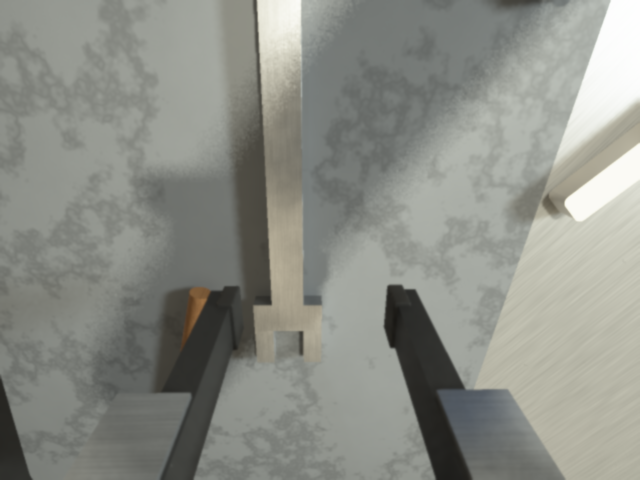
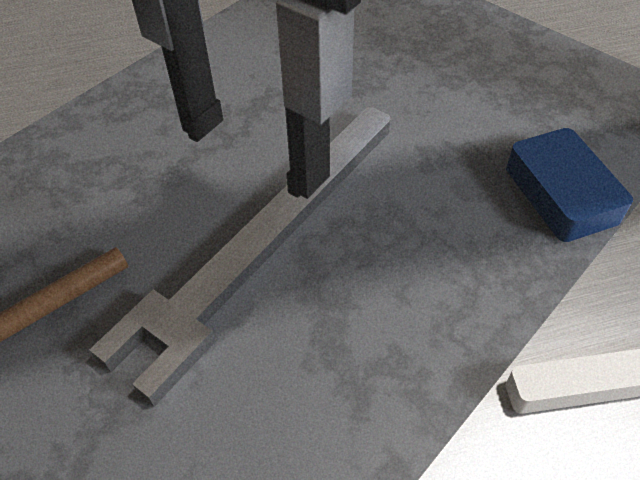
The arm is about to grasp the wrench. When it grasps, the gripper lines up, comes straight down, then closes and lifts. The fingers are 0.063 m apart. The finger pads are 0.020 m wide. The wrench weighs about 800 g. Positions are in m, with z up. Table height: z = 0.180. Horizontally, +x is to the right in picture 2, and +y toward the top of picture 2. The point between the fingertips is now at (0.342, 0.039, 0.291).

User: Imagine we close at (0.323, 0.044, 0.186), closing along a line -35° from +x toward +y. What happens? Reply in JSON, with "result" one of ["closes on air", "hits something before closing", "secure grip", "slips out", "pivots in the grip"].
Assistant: {"result": "secure grip"}
